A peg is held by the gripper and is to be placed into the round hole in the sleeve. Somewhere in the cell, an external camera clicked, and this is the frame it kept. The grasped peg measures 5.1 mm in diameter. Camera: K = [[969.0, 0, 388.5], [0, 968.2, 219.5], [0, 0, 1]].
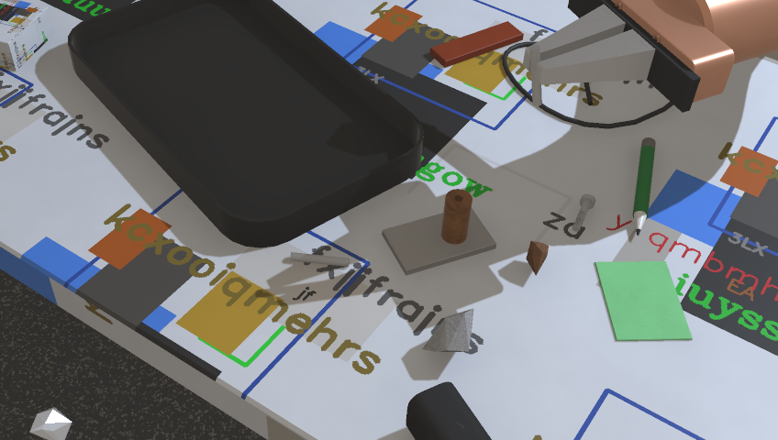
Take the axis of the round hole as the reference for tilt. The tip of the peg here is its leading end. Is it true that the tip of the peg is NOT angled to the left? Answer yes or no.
yes

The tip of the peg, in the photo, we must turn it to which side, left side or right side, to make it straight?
left

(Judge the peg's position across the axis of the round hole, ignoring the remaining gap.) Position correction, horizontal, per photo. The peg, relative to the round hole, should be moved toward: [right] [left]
Left

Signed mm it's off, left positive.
-35.0 mm

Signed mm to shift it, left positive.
35.0 mm

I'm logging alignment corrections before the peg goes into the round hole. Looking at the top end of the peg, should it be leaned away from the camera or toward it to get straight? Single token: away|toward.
toward

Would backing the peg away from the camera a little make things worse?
Yes

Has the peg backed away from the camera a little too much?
Yes
